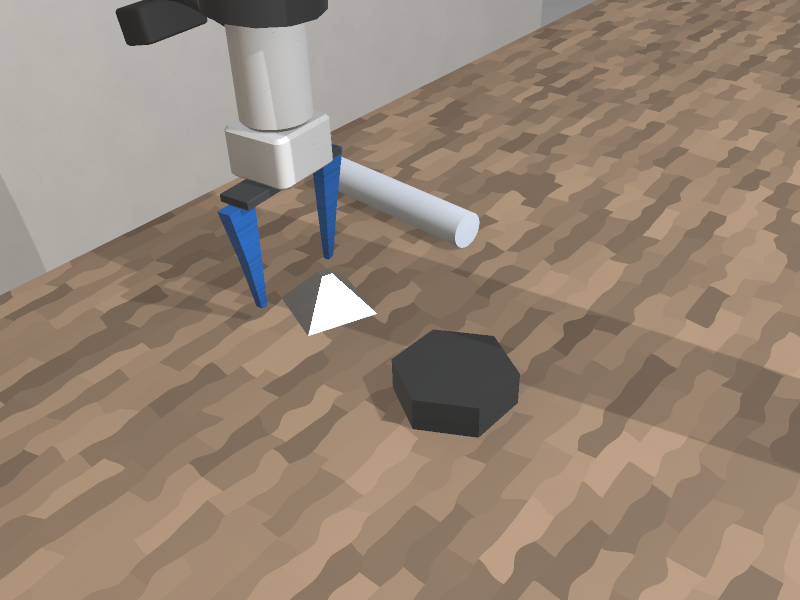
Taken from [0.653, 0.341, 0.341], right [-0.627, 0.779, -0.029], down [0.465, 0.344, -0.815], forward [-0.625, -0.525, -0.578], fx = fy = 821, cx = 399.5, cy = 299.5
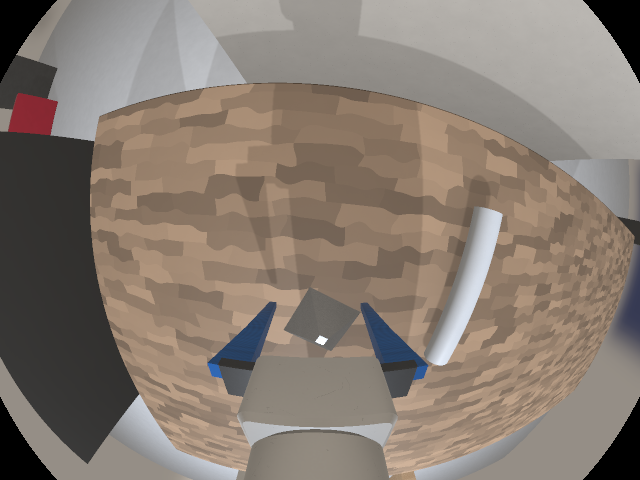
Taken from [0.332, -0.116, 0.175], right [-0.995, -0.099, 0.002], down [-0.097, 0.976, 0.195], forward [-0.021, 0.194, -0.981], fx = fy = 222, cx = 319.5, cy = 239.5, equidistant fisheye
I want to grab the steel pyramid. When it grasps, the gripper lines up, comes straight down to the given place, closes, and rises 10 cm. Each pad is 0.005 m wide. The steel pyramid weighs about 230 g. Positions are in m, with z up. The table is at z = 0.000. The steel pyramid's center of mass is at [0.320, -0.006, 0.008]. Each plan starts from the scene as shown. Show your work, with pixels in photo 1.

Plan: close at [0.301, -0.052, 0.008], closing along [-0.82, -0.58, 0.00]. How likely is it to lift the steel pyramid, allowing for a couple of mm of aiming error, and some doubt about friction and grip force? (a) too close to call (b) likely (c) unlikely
Open fingertips: [292, 289] and [307, 240]
Their height above the table: 0.008 m
Way in: a finger hits the steel pyramid at [294, 289].
Answer: c

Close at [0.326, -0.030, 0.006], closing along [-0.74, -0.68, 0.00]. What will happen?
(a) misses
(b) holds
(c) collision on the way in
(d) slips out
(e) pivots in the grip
Open fingertips: [299, 264] and [295, 319]
Their height above the table: 0.006 m
Way in: clear.
The fingers overlap it by 0.008 m from their tips.
They meet a corner or a slope.
That's too steep for friction to hold.
Answer: d
